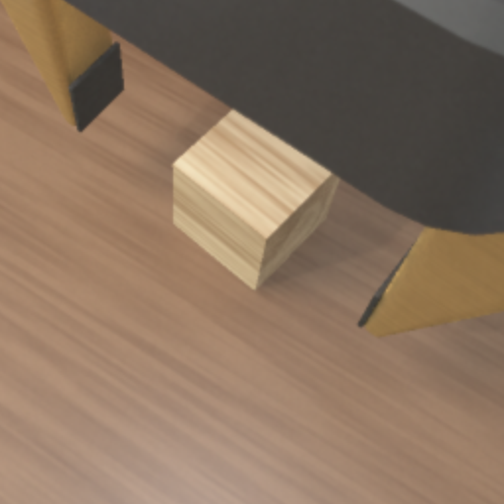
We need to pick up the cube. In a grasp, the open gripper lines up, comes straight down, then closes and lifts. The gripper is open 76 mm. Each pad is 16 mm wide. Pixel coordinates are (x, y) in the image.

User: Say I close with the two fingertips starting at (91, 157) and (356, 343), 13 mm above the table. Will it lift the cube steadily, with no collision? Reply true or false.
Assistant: true
